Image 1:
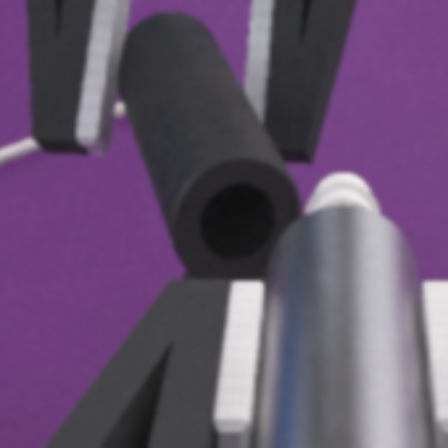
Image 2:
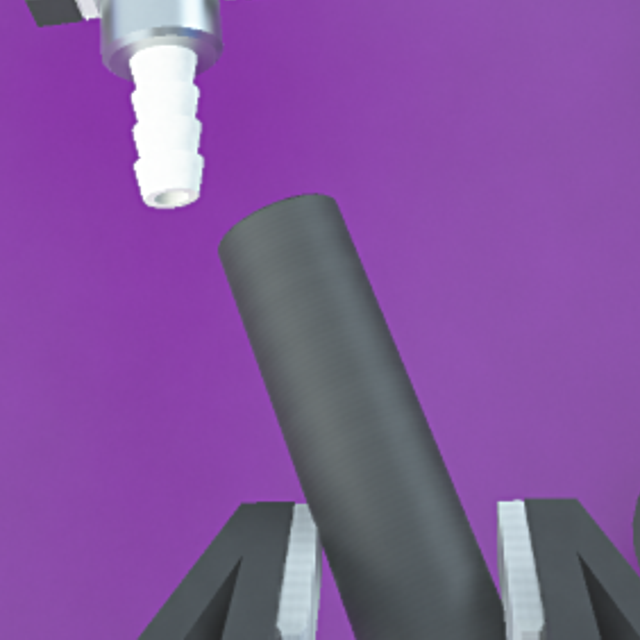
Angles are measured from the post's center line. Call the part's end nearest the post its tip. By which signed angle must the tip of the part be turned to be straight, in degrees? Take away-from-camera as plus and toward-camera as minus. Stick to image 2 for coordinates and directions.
-3°
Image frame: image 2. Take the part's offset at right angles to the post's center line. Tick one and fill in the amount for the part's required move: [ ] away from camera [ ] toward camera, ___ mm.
Toward camera, 1.9 mm
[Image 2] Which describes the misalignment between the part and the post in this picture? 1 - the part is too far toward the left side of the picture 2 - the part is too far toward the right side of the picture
2
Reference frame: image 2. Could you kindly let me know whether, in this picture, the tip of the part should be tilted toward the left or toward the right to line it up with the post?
The tip should be tilted toward the right.
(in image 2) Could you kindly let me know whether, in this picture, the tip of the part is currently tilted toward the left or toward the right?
The tip is tilted toward the left.
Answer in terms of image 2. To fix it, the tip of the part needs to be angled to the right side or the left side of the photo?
It needs to be angled to the right side.
